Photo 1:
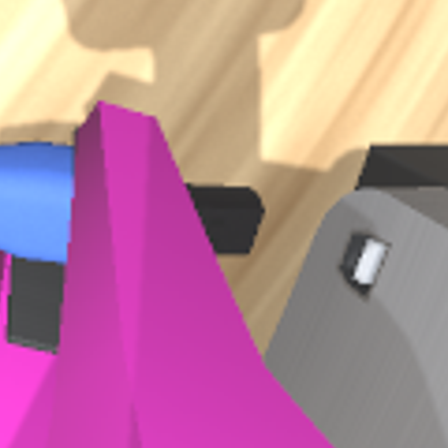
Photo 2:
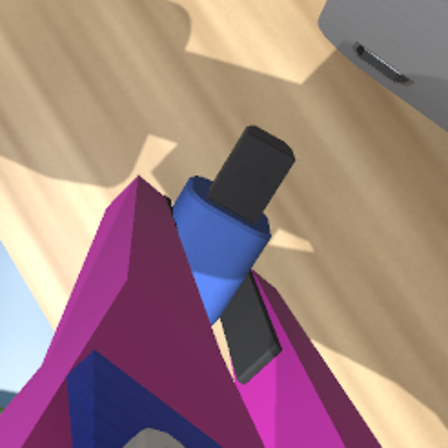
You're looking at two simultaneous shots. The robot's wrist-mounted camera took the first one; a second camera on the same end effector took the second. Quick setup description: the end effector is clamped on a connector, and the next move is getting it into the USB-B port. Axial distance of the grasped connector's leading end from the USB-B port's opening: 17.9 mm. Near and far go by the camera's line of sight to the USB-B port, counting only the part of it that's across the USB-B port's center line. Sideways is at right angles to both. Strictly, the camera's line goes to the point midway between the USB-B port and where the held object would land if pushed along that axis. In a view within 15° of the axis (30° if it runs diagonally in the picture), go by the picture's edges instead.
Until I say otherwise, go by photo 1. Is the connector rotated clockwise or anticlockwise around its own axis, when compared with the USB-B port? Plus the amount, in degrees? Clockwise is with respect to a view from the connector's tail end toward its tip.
Clockwise, 11 degrees
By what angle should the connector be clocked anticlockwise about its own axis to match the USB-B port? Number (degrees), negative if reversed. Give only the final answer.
+11
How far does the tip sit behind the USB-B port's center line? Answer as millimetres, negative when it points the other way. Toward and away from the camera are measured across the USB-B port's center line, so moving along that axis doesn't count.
0
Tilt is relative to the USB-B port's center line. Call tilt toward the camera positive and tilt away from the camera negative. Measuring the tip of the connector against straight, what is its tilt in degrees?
+15°
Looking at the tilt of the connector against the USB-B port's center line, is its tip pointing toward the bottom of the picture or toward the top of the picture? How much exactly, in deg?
0 degrees
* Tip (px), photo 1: (252, 217)
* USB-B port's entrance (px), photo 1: (361, 261)
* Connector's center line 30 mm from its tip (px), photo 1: (16, 197)
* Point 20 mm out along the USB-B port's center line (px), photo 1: (234, 263)
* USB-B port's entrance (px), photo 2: (380, 65)
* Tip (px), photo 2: (270, 138)
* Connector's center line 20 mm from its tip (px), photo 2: (205, 245)
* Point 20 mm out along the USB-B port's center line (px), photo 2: (293, 173)
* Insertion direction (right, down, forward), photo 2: [0.62, -0.79, -0.05]
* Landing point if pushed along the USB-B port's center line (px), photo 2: (345, 45)
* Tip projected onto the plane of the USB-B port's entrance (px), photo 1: (361, 219)
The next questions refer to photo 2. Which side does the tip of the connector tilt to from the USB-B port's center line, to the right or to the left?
Left
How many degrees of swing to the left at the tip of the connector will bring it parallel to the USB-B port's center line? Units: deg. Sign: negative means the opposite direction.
-6
